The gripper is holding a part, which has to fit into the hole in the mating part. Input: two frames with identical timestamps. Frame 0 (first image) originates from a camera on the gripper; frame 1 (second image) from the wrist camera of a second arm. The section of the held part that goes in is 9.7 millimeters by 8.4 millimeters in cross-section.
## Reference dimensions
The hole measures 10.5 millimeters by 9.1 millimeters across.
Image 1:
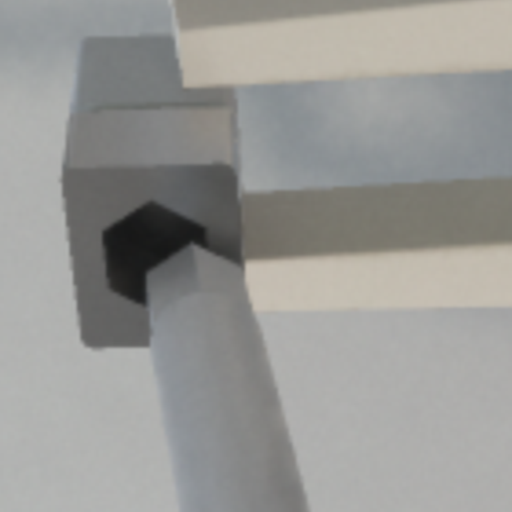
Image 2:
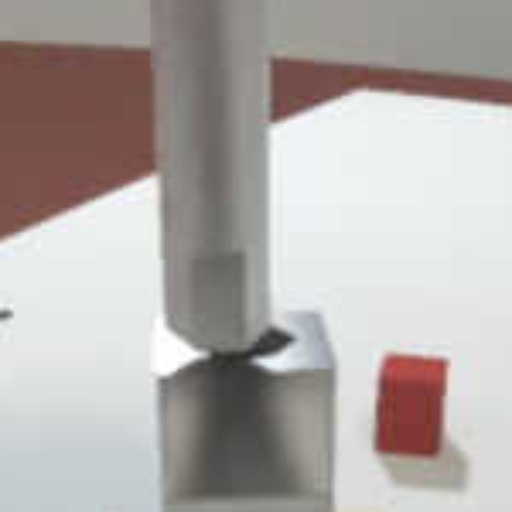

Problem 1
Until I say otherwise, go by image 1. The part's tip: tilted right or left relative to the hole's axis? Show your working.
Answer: Tip at (195, 293)
30 mm back along its center line: (233, 465)
If it were straight, that would be at (193, 465)
The difference has a component of 40.2 px right
At about 12.93 px/mm, that's 40.2 / 12.93 = 3.1 mm
Its tail end leans asin(3.1 / 30) = 6° that way, so its tip points left
Final answer: left
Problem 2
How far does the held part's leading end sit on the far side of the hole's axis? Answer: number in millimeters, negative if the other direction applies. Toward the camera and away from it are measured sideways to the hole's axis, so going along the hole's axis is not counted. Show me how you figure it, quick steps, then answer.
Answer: Image 1: tip at (195, 293), hole at (156, 258)
Image 2: tip at (217, 334), hole at (242, 339)
Let g be the gap along the axis, d the offset away from image 1's camera, and s the offset to the right in image 1
s ≈ 3.4 mm
In image 1 it looks 2.6 mm out along the axis: 0.41 g + 0.91 d - 0.02 s = 2.6
In image 2 it looks 0.6 mm out along the axis: 0.93 g + 0.02 d - 0.37 s = 0.6
Solving: g = 2.0 mm, d = 2.1 mm
Final answer: 2.1
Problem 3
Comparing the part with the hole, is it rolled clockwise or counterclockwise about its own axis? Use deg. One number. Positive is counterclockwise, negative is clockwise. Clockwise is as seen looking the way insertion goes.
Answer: 0
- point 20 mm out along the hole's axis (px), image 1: (152, 365)
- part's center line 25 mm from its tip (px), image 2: (210, 68)
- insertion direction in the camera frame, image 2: [0.02, 0.91, 0.42]
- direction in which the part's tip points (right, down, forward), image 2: [0.03, 0.86, 0.51]
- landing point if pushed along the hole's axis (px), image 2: (218, 353)
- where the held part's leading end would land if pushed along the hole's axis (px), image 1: (195, 284)
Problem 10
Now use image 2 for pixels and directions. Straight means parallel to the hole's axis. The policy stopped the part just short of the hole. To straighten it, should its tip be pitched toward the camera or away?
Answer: Its tip should be pitched toward the camera.
